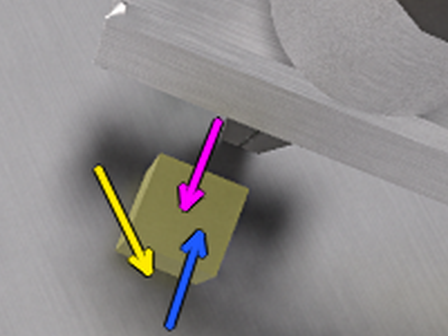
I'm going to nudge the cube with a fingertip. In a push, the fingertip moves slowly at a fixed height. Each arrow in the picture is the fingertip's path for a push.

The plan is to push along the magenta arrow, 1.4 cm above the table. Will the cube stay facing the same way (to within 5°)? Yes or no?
Yes
